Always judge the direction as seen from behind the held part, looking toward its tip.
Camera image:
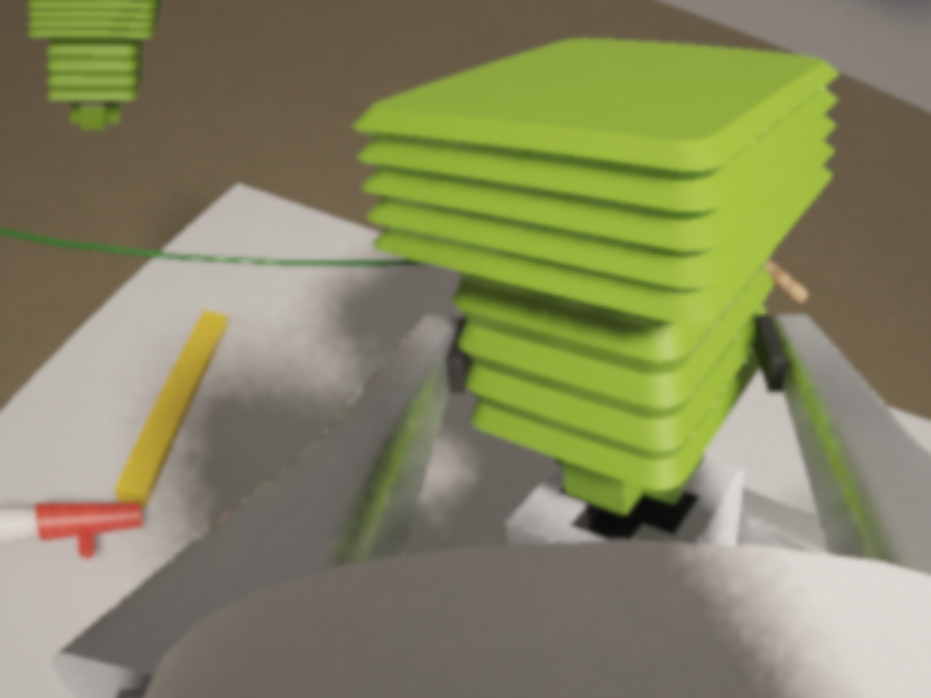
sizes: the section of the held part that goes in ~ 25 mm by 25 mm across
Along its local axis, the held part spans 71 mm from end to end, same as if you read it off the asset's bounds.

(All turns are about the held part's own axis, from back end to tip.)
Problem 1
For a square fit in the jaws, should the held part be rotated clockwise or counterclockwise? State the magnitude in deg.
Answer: 29 degrees counterclockwise
